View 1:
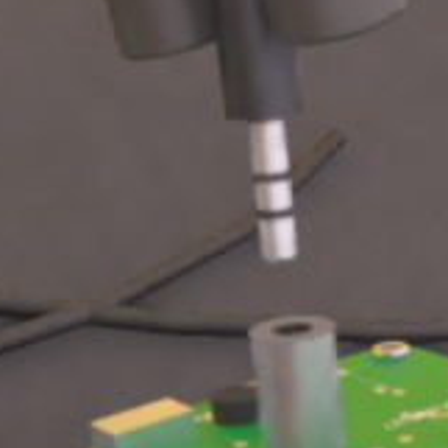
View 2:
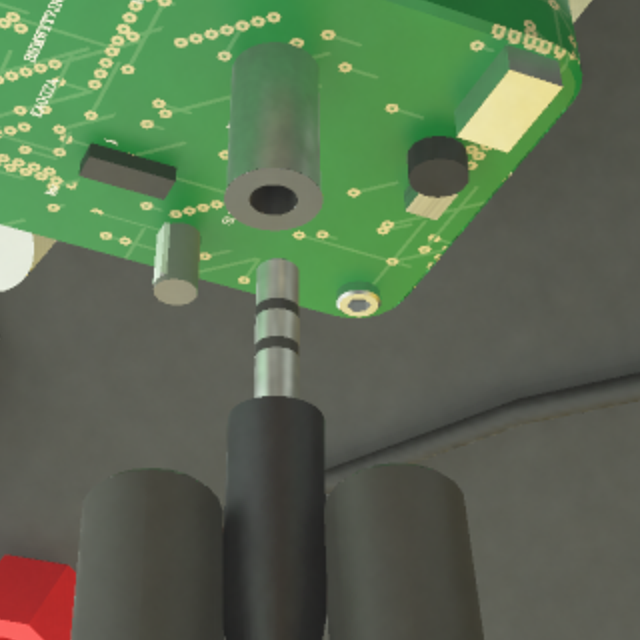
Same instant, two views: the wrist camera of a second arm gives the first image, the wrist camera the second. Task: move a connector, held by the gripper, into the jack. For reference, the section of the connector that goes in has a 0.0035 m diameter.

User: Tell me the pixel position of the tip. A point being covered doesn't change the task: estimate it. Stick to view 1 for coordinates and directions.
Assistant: [280, 259]

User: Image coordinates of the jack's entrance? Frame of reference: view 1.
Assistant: [292, 329]

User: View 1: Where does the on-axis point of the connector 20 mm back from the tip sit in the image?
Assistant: [256, 51]

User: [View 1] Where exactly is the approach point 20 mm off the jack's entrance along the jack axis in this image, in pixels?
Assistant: [266, 125]

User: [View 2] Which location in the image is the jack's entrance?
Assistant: [273, 199]

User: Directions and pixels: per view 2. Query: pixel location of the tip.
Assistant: [278, 265]

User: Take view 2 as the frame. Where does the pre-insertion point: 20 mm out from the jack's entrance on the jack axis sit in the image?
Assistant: [270, 405]

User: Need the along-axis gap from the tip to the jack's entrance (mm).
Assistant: 6.9 mm

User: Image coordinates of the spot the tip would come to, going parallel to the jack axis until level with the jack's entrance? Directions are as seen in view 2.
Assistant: [278, 199]

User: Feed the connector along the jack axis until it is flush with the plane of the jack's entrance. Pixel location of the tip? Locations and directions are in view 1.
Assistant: [288, 329]

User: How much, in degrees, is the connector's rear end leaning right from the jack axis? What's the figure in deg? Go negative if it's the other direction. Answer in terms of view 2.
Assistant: 0

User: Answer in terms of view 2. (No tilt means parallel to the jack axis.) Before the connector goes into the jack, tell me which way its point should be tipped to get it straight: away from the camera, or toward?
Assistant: Away

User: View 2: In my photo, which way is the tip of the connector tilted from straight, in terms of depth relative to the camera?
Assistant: Toward the camera
